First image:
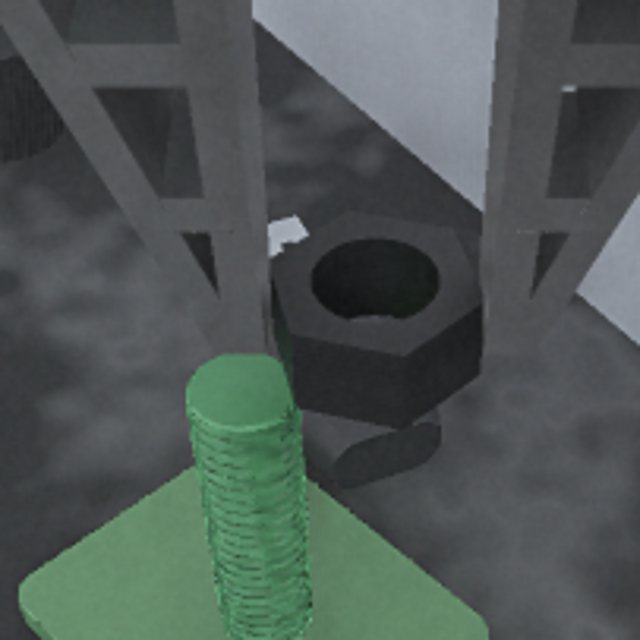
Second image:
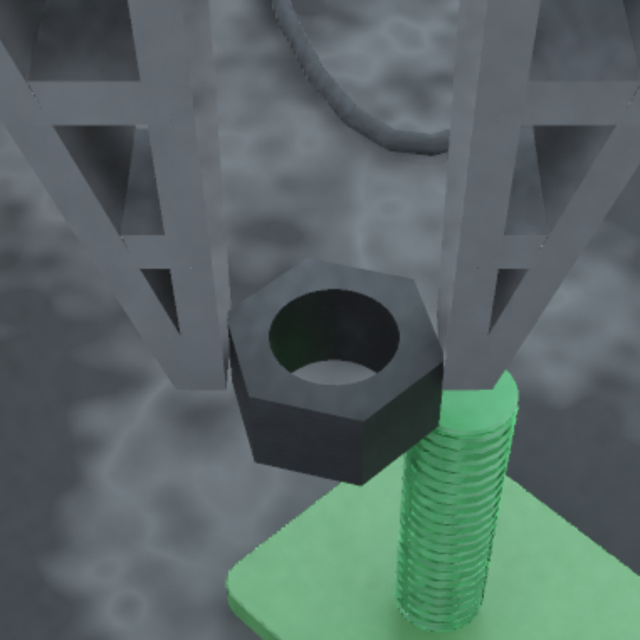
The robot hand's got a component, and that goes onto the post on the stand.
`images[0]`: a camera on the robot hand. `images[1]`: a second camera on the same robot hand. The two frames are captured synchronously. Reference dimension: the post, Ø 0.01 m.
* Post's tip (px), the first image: (241, 388)
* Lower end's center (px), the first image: (375, 357)
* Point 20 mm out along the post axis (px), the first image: (219, 192)
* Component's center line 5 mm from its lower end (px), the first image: (375, 312)
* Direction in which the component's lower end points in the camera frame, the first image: [0.00, 0.61, 0.79]
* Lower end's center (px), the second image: (334, 405)
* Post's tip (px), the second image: (464, 391)
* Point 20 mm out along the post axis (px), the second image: (486, 211)
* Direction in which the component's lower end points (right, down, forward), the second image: [0.00, 0.54, 0.84]
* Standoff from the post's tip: 1.1 mm
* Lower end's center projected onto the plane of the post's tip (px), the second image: (334, 414)
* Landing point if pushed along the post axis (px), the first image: (375, 366)

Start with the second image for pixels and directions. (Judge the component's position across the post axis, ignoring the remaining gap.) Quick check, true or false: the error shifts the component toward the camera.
True

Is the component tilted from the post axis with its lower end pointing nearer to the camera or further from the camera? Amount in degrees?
0 deg

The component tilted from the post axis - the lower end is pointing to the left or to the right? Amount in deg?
0 deg

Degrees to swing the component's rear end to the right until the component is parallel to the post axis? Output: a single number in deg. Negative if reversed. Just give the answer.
0
